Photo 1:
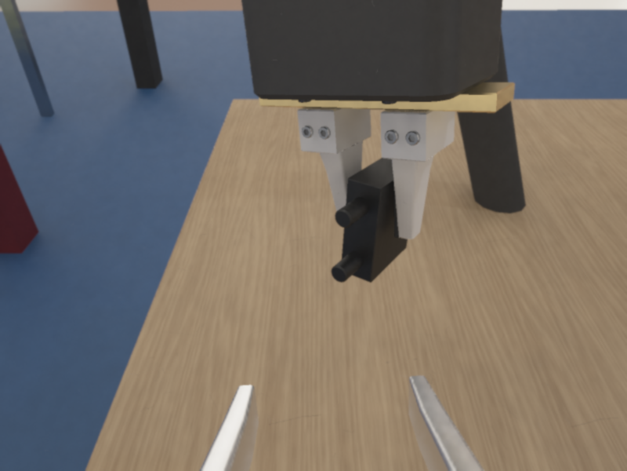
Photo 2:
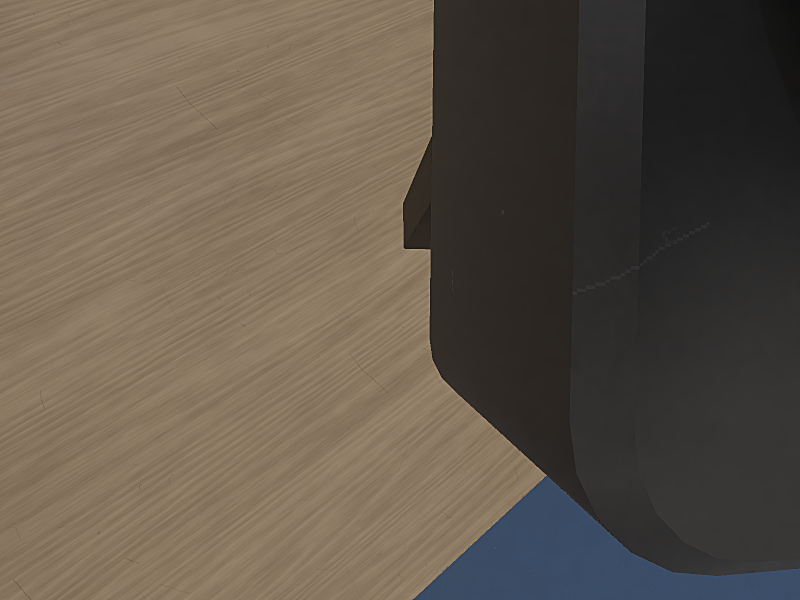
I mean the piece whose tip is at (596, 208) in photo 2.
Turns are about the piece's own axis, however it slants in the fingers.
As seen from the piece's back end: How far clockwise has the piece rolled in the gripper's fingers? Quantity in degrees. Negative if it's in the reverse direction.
-9
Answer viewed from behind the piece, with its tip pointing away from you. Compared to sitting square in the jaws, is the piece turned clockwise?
No
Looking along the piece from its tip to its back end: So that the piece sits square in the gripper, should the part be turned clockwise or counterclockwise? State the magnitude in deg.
Counterclockwise, 9°
